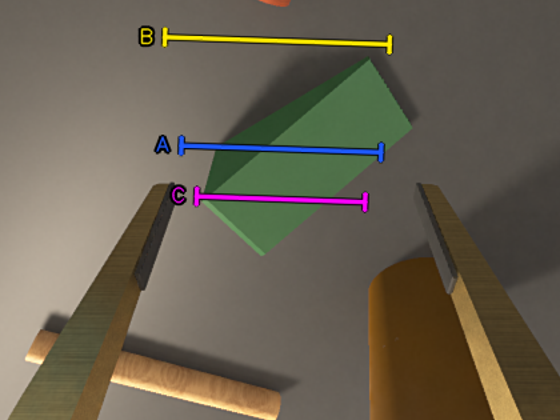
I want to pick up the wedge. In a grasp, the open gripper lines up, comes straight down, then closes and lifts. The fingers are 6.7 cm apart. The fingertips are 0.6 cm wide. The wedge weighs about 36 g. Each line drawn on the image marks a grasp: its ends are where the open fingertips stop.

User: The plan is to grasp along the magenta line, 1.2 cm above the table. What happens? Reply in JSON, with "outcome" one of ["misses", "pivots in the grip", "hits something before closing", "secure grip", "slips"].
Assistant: {"outcome": "slips"}
